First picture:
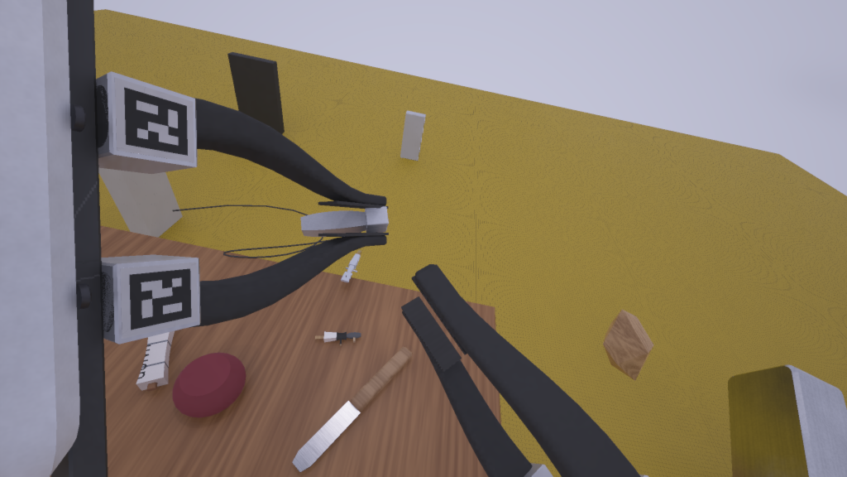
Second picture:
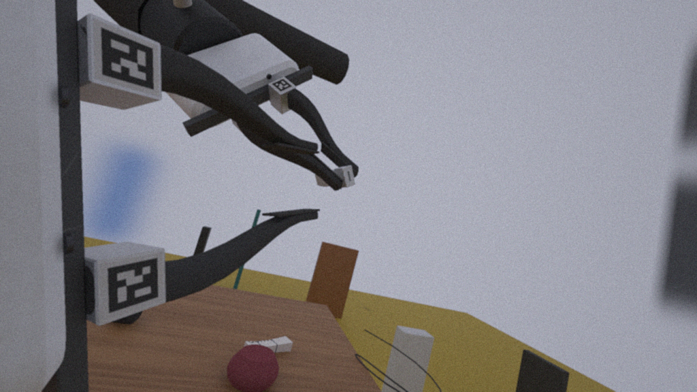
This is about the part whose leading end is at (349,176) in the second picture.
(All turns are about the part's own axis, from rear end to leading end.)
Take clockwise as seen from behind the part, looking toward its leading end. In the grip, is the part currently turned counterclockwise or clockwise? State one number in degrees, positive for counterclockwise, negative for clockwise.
+18
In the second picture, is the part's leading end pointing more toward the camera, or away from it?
Toward
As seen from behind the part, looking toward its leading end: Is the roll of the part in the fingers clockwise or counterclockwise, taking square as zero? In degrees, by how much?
Counterclockwise, 18°
